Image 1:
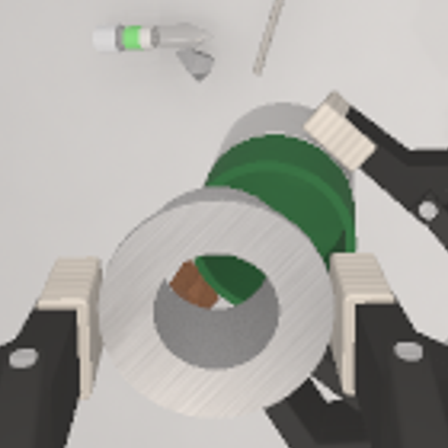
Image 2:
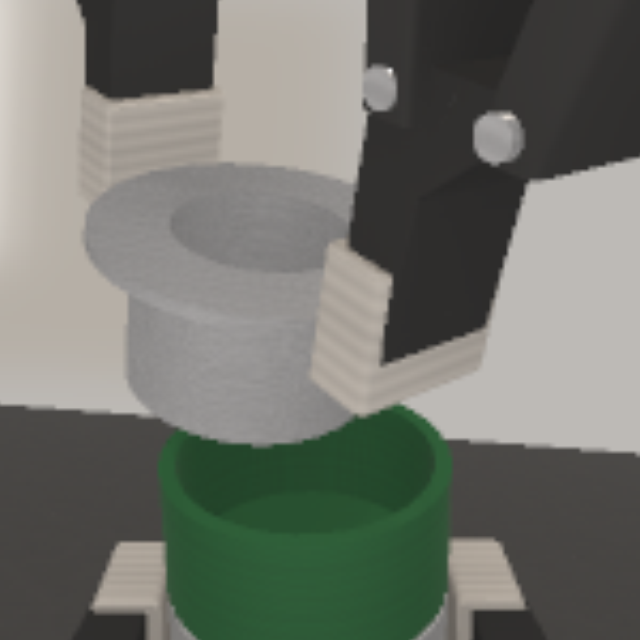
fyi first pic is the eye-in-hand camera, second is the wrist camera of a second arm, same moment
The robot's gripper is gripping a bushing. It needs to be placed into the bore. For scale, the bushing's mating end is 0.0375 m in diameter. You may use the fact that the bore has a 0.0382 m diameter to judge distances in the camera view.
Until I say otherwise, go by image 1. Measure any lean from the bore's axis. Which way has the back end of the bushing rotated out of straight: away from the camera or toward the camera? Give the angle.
Toward the camera, 4°
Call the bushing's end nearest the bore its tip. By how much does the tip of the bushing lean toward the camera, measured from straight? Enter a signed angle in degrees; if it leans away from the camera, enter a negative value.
-4°
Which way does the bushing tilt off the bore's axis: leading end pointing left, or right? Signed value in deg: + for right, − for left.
-9
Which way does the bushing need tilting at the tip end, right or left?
Right
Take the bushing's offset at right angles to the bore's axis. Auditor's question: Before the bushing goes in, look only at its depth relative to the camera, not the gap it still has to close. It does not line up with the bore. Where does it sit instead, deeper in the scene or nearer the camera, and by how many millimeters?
Deeper in the scene, 4 mm
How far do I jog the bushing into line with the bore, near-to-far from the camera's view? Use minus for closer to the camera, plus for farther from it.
-4 mm
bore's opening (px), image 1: (270, 240)
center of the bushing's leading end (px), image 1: (215, 258)
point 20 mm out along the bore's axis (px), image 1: (262, 282)
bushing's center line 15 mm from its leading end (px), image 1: (216, 290)
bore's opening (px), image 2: (304, 455)
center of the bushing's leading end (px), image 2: (248, 368)
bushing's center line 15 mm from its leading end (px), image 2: (257, 282)
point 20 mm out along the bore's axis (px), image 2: (302, 330)
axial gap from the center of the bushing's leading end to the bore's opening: 10 mm
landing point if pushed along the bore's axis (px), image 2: (250, 423)
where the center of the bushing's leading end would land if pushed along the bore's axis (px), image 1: (222, 240)
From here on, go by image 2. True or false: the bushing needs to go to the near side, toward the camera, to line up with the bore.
True
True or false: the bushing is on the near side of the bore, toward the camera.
False
